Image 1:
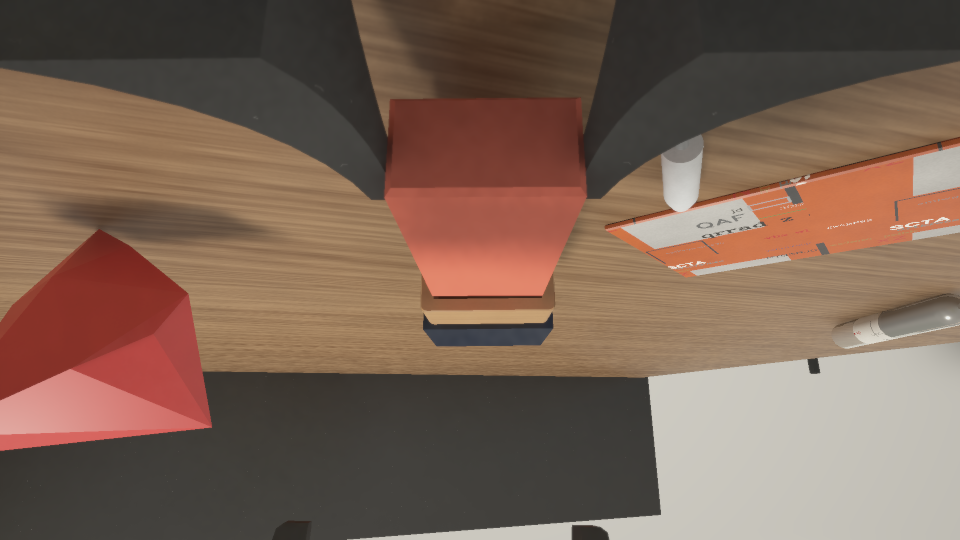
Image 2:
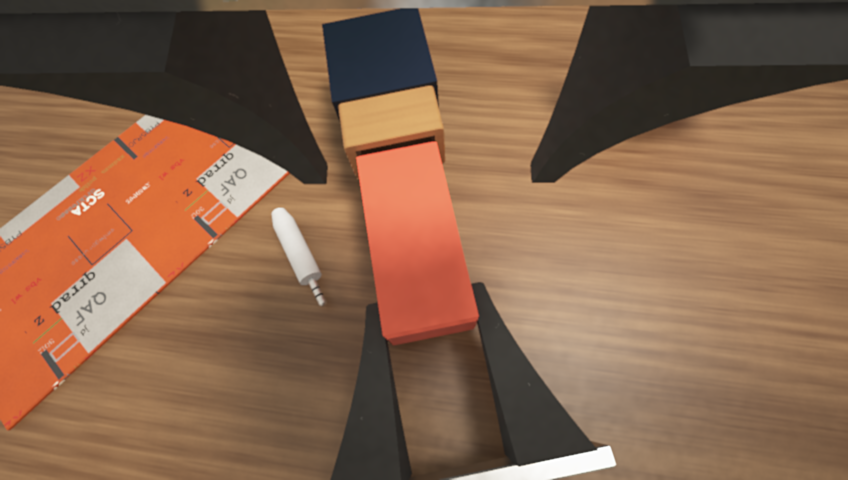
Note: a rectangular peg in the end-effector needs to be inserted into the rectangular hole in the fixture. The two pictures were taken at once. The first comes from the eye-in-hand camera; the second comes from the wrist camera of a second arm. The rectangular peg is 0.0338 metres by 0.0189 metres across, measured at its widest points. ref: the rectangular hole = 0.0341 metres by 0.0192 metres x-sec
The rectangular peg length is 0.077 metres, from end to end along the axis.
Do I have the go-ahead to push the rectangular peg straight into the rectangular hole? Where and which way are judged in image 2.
Yes. It's lined up and straight, so push it straight in.
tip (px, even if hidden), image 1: [487, 267]
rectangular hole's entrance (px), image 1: [487, 269]
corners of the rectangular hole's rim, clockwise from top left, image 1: [434, 241], [539, 239], [542, 297], [433, 299]
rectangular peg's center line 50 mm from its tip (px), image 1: [486, 204]
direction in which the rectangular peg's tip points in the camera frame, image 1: [0.02, 0.27, 0.96]
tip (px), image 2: [398, 159]
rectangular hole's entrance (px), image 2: [398, 156]
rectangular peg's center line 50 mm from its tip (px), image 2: [419, 265]
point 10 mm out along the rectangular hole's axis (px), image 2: [401, 175]
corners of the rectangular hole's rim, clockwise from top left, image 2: [355, 151], [434, 135], [436, 160], [364, 175]
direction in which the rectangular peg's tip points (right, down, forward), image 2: [-0.19, -0.91, 0.38]
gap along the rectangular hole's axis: 1.9 mm
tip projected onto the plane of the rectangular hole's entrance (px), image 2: [398, 156]
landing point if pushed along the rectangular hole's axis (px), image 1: [487, 268]
